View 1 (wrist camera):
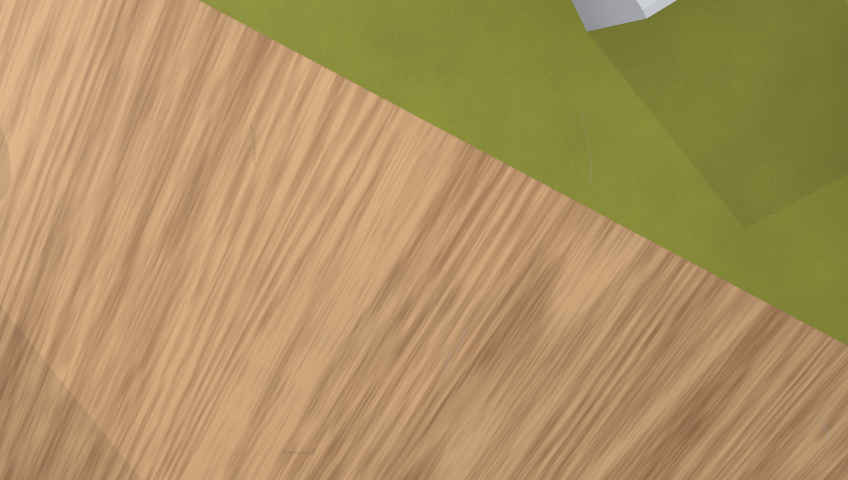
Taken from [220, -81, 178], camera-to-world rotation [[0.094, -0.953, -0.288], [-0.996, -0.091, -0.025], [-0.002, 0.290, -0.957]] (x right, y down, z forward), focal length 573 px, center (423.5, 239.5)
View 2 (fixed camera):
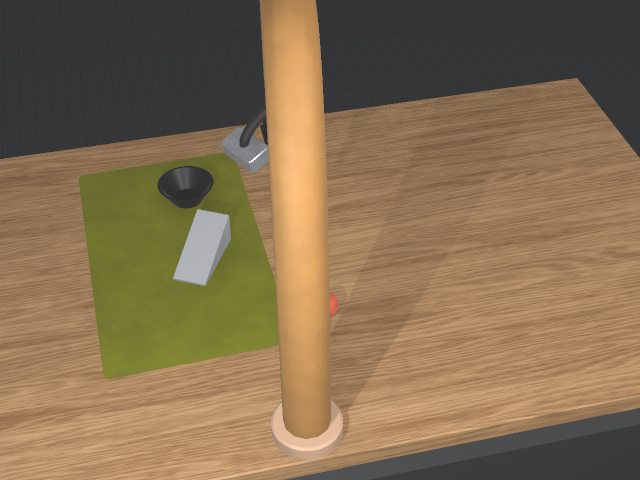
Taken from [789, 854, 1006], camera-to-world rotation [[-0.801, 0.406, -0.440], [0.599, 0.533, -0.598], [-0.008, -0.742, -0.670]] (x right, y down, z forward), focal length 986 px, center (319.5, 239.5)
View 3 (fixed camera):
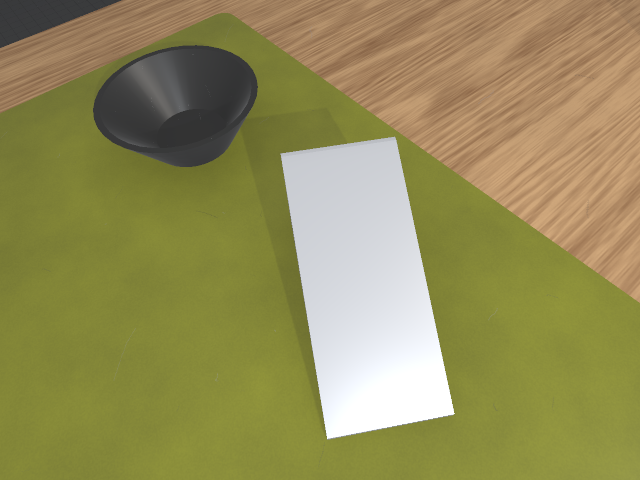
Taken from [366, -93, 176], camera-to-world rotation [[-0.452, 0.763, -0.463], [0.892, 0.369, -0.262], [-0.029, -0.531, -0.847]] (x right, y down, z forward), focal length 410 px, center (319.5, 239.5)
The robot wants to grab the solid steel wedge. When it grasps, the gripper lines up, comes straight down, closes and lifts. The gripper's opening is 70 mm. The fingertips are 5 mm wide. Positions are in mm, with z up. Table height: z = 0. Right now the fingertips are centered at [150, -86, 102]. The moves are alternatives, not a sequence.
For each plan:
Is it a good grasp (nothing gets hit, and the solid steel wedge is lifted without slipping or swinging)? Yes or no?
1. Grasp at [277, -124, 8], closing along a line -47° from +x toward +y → Yes
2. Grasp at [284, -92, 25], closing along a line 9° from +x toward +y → No
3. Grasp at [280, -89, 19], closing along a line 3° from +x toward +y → No
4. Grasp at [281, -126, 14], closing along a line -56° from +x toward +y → Yes
